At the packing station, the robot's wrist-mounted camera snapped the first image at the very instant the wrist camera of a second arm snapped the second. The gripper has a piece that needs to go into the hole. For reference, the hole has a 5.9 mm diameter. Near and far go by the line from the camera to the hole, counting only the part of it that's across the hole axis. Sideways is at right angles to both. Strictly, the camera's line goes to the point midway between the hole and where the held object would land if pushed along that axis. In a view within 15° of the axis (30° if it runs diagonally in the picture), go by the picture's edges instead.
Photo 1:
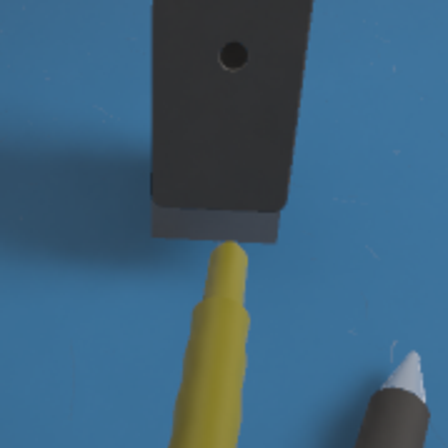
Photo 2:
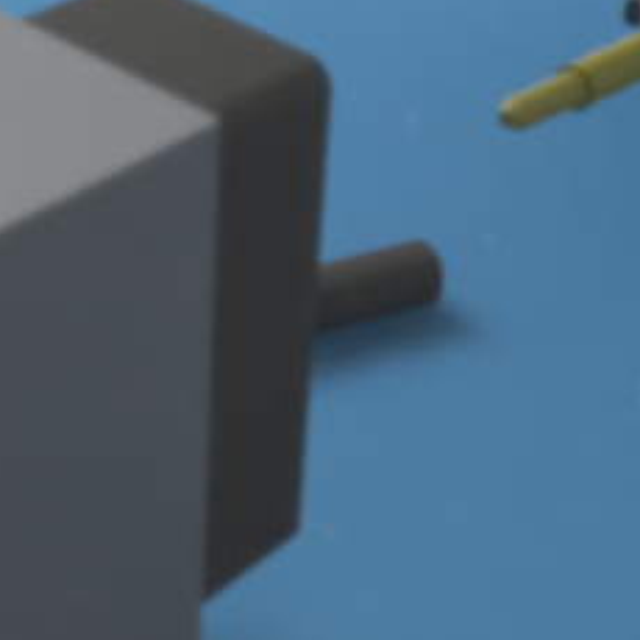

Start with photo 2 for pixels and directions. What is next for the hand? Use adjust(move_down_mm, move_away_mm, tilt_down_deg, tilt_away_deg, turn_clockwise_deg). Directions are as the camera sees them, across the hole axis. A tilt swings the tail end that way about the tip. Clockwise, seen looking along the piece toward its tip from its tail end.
adjust(-5.6, -4.6, -4, 3, 0)
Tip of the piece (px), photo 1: (230, 249)
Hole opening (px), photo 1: (233, 56)
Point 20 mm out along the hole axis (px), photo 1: (235, 93)
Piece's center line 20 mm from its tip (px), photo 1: (217, 341)
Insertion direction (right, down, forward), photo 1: [0.10, -0.55, 0.83]
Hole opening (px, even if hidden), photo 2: (210, 239)
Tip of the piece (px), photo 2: (505, 119)
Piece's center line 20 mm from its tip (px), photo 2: (590, 80)
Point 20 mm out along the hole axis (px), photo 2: (319, 178)
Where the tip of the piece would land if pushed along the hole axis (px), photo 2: (213, 291)
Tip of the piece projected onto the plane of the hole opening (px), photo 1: (227, 88)

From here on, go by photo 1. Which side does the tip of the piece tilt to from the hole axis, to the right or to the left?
Right

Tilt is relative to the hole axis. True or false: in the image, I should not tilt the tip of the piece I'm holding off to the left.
False

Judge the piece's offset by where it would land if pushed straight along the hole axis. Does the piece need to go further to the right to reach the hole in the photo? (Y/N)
Y

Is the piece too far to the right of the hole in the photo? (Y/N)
N

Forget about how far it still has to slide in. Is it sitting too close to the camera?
No
